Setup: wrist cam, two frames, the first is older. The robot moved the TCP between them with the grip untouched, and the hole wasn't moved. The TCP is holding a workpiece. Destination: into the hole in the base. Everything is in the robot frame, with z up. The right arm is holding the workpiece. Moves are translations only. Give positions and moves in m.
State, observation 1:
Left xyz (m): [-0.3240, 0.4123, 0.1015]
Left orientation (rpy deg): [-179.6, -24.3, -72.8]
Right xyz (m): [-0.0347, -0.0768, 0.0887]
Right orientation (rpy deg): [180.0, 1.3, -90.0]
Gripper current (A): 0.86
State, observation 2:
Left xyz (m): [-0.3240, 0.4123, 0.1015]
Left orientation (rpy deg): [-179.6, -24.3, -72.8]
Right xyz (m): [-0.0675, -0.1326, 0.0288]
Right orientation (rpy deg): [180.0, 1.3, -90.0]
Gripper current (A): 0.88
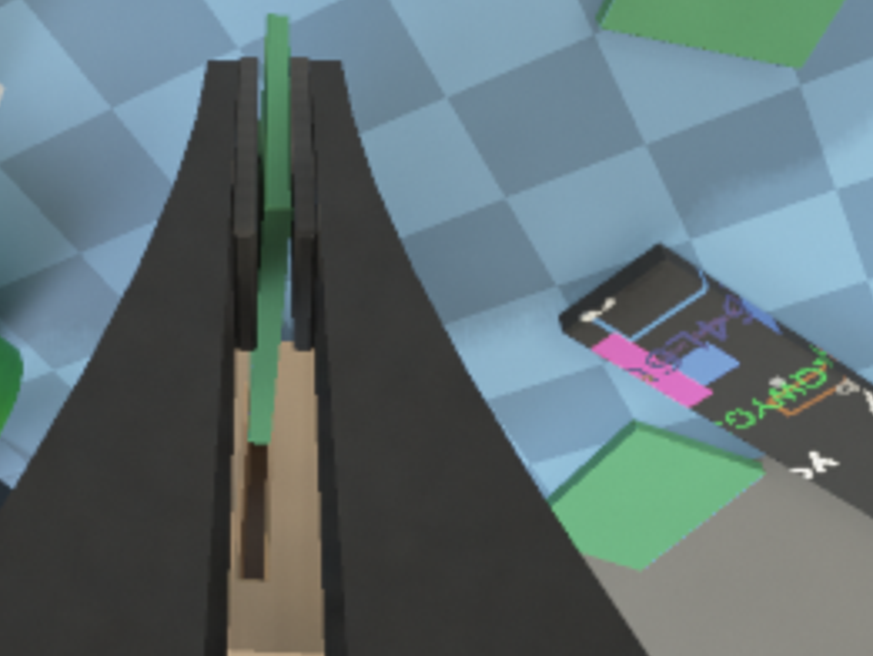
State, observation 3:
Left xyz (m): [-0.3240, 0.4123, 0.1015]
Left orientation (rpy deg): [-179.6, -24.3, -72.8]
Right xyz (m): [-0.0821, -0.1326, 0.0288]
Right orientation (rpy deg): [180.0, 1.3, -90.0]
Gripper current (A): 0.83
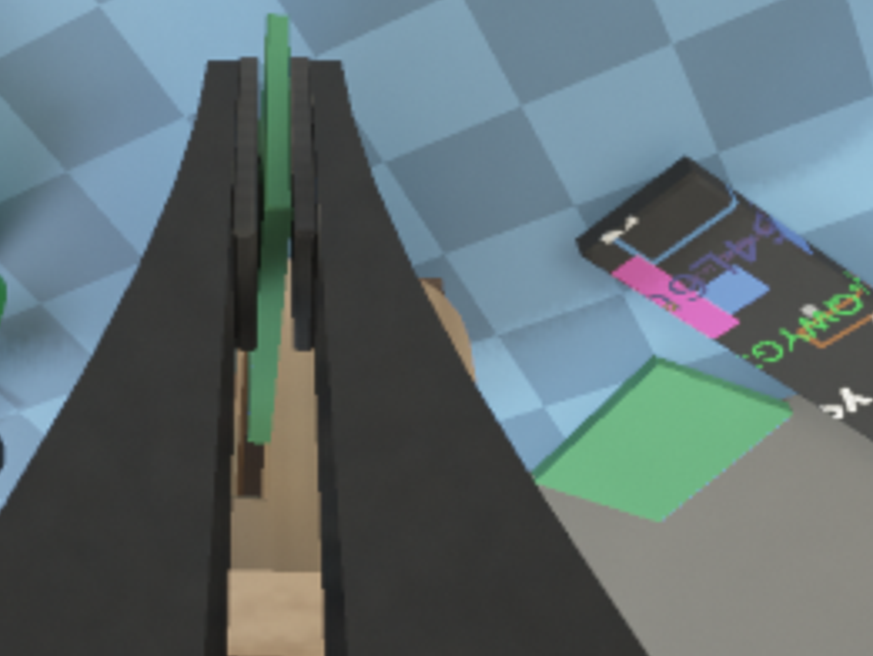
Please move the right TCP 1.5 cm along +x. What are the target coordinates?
[-0.0671, -0.1326, 0.0288]
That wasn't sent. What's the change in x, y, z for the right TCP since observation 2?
[-0.0146, 0.0000, 0.0000]
